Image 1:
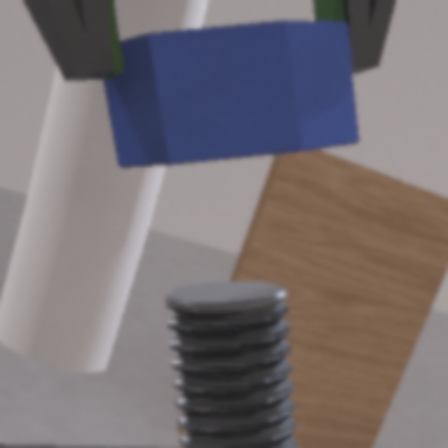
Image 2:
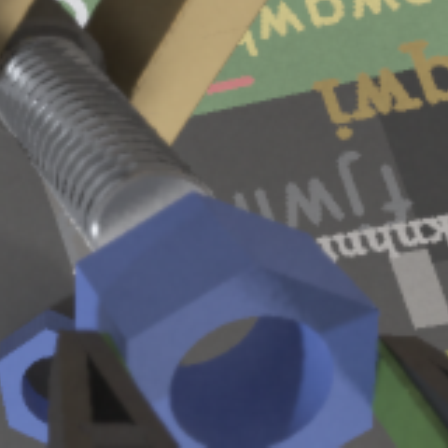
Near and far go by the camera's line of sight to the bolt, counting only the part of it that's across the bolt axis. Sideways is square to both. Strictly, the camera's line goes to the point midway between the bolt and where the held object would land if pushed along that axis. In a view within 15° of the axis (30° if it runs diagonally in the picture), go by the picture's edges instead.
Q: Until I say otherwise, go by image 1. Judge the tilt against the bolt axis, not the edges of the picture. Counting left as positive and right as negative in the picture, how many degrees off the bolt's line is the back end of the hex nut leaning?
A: 4°
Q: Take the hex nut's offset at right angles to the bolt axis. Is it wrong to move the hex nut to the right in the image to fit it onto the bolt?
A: Yes
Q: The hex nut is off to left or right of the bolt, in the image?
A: Right
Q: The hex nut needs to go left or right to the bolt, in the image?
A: Left
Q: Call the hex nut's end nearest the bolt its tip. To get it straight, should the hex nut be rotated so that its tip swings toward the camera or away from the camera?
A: Away from the camera
